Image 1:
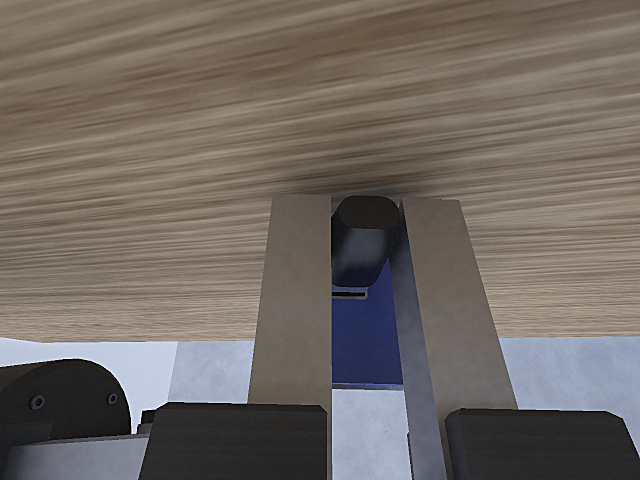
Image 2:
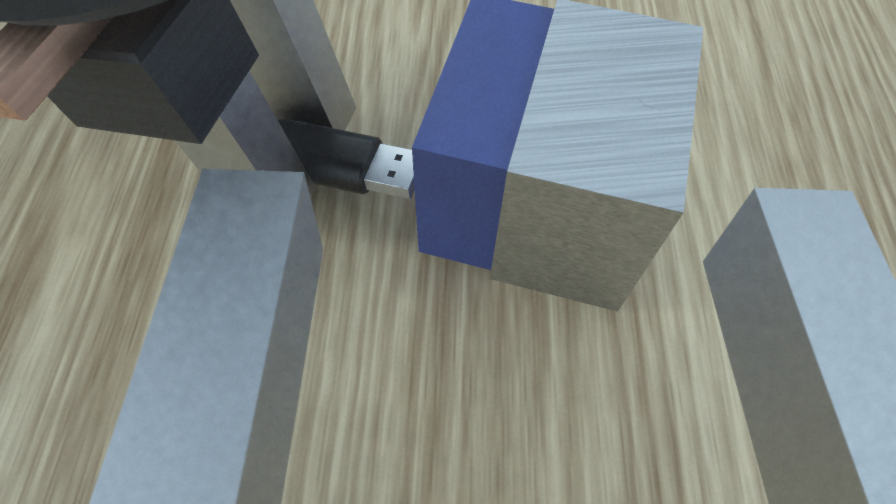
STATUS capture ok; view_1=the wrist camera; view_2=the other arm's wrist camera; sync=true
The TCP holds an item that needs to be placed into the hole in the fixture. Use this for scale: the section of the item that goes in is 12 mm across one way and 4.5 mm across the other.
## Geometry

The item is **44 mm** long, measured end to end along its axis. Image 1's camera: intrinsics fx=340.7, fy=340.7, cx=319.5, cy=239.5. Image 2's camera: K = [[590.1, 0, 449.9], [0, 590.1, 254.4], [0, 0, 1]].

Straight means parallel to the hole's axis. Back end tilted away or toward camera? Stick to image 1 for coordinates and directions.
away
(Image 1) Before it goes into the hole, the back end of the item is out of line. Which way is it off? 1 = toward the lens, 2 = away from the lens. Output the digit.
2
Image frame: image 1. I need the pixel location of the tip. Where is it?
[347, 285]
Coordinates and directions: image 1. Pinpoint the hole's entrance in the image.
[346, 289]
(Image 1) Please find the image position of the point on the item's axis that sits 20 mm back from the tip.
[354, 260]
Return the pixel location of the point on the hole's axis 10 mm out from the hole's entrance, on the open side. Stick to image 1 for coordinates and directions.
[349, 280]
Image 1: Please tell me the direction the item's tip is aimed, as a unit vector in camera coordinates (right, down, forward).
[-0.03, 0.47, 0.88]
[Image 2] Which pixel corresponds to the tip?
[417, 175]
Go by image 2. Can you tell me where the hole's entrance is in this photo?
[433, 179]
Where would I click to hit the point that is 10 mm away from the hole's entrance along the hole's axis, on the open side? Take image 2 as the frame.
[395, 170]
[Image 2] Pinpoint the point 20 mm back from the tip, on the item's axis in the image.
[343, 160]
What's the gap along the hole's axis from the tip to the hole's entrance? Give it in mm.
4.1 mm
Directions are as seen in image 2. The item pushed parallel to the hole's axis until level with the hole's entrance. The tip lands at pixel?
[433, 179]
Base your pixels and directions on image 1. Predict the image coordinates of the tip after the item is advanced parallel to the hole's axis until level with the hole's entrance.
[346, 289]
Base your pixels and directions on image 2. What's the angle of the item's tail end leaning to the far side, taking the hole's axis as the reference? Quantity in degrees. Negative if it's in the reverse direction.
4
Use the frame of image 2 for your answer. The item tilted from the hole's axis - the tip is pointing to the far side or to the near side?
near side
